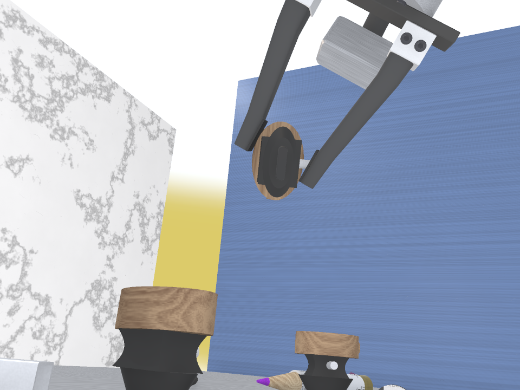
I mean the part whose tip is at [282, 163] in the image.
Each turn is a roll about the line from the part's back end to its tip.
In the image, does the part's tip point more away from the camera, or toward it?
Toward

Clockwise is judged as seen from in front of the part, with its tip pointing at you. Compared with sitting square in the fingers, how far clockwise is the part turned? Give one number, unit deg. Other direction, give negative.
-24
